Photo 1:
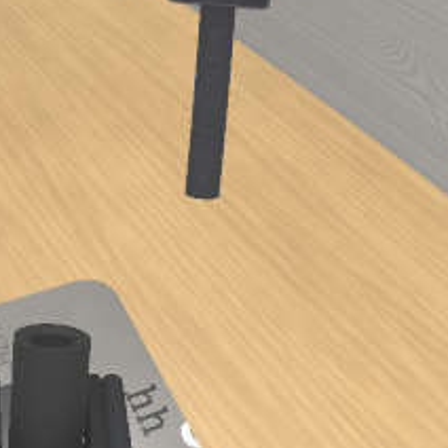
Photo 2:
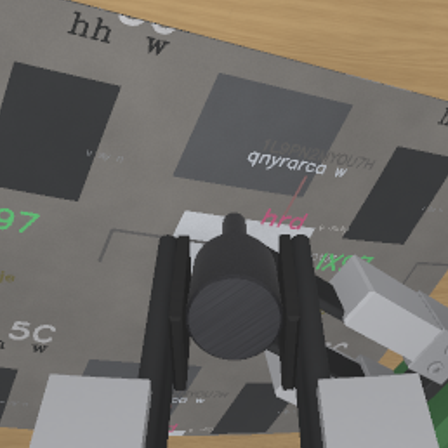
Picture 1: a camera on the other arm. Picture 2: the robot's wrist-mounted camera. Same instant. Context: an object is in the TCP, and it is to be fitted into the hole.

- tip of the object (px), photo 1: [201, 196]
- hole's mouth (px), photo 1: [52, 337]
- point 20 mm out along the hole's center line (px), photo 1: [61, 191]
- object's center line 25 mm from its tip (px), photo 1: [216, 33]
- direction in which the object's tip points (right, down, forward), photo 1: [-0.06, 0.99, 0.13]
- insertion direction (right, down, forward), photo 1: [-0.06, 0.99, 0.13]
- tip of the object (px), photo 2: [234, 223]
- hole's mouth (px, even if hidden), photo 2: [243, 309]
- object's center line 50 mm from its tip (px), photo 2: [234, 318]
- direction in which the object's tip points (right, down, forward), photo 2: [0.03, -0.06, 1.00]
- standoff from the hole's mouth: 16 mm
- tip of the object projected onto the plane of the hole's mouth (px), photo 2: [234, 203]
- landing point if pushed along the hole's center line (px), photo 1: [191, 295]
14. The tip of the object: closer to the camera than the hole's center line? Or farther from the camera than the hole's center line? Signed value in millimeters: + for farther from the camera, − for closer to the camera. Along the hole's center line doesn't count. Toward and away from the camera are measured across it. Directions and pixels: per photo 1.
23
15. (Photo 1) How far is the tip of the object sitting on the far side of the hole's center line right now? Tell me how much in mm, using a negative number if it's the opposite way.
23
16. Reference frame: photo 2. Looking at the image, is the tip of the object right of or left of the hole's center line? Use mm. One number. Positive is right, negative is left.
-2
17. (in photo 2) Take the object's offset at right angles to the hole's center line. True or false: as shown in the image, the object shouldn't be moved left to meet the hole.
True
